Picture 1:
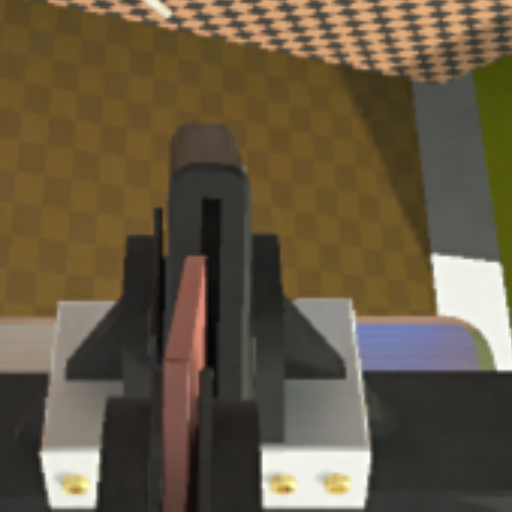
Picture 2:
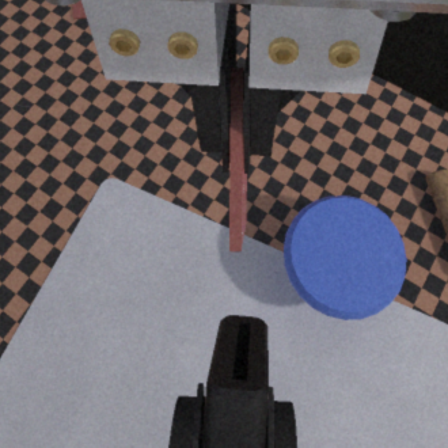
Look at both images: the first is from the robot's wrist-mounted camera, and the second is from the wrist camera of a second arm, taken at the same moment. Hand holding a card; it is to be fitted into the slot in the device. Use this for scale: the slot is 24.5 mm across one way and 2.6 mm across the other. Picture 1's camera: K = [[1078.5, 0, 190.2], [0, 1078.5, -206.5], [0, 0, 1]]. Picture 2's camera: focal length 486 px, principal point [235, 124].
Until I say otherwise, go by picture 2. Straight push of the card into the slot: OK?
Not yet. Swing the card's tail end 4° right, pivoting on its leading end. Move the card 2 mm right and 1 mm to the far side. Then slide it straight in.
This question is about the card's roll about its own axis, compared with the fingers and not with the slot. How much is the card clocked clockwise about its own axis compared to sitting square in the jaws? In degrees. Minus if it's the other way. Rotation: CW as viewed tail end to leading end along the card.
0
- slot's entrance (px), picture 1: [209, 296]
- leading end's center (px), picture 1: [193, 371]
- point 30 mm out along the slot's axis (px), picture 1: [217, 386]
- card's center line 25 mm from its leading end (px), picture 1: [178, 479]
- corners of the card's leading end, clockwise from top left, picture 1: [186, 255], [205, 256], [200, 492], [180, 491]
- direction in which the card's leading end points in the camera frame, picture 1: [0.05, 0.16, 0.99]
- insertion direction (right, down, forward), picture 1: [-0.01, 0.15, 0.99]
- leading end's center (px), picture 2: [238, 235]
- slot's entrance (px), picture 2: [242, 347]
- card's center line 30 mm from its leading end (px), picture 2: [240, 83]
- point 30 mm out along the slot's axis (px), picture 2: [253, 198]
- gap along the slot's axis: 23 mm
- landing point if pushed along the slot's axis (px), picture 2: [230, 349]
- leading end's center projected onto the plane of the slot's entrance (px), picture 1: [191, 306]
